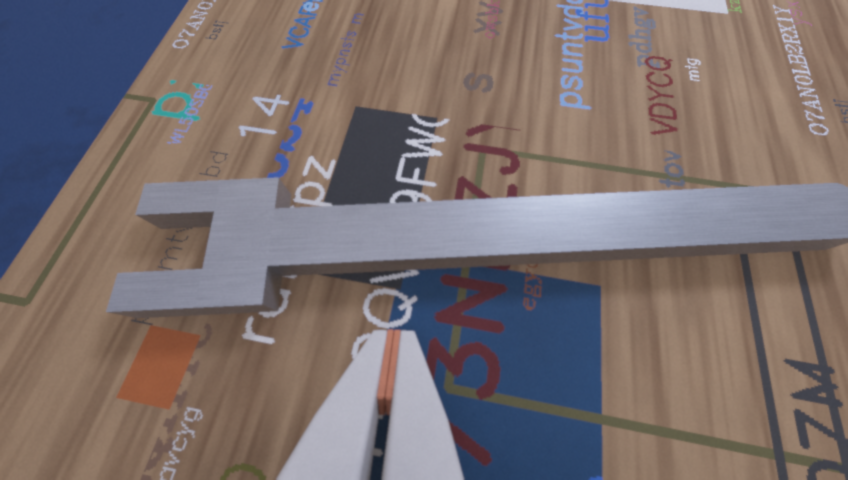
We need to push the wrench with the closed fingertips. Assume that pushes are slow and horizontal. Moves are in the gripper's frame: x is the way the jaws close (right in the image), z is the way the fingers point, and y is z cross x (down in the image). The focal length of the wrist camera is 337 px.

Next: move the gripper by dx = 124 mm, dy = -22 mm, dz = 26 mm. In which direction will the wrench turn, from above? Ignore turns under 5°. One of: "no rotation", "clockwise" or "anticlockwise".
no rotation

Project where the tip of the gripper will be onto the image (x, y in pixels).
[762, 241]

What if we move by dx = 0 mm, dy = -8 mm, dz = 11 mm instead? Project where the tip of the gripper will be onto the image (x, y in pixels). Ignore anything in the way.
[397, 294]

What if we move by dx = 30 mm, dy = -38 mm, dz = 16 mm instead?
[496, 202]
